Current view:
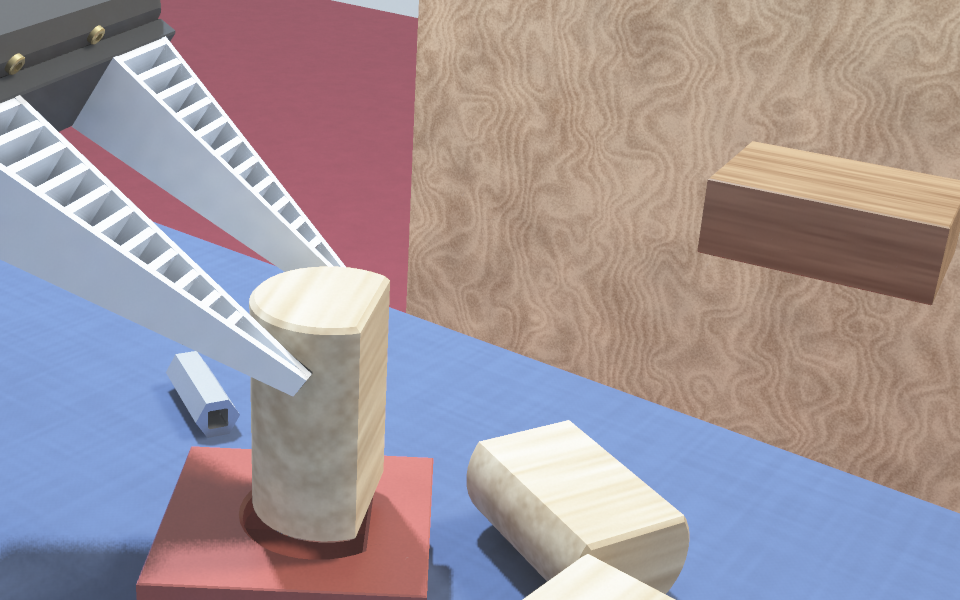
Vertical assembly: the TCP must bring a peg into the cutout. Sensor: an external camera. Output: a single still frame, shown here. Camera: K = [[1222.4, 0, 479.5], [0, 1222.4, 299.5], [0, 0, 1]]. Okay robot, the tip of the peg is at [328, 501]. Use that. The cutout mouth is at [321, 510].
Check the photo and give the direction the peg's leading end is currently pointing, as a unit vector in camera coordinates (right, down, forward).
[-0.06, 0.91, 0.41]
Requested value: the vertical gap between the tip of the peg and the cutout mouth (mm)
5.0 mm
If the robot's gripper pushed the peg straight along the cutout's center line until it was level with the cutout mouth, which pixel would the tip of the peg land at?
[328, 517]
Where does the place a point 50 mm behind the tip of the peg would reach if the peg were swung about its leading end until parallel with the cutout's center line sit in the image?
[330, 324]
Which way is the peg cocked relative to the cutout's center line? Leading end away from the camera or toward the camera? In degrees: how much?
0°
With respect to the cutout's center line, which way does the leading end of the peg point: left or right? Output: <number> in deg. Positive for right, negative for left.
0
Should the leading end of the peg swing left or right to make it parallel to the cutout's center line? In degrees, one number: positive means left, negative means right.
0
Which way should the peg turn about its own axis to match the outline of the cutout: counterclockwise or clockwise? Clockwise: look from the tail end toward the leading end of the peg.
Counterclockwise
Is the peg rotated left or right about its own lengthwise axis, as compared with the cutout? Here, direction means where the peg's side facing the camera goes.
Left
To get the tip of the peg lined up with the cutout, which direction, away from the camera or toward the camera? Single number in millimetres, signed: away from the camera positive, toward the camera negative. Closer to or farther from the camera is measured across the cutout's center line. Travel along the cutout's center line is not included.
3.2
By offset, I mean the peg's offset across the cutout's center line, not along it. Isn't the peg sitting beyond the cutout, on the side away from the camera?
No
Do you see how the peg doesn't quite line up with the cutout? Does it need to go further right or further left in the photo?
It needs to go further left.
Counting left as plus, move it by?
1.7 mm
